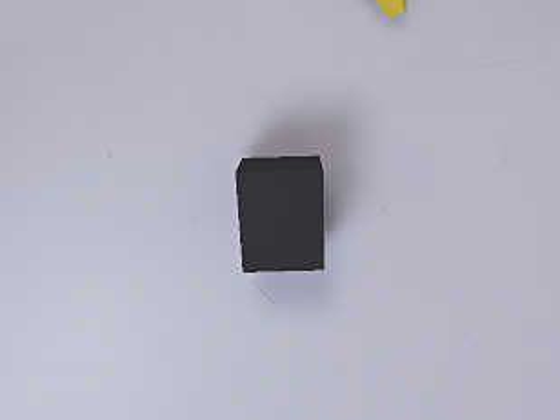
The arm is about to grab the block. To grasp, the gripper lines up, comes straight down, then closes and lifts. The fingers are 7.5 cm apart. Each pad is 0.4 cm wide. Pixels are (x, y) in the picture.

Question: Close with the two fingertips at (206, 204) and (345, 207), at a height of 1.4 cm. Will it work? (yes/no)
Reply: yes
